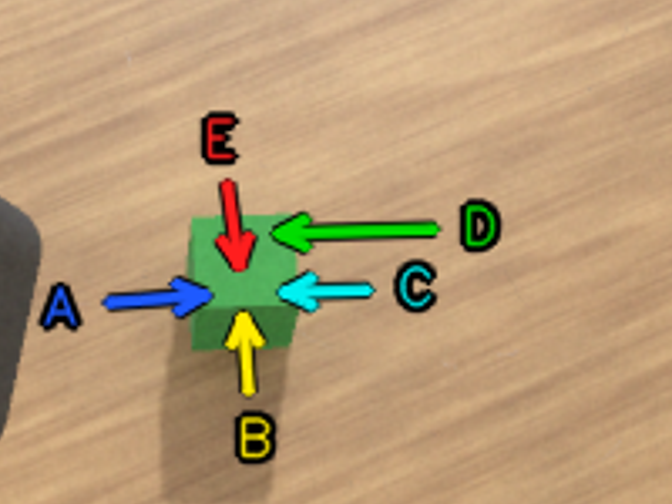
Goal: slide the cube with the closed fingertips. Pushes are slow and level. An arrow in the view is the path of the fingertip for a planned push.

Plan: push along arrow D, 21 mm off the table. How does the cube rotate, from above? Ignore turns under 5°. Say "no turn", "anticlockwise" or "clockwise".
anticlockwise
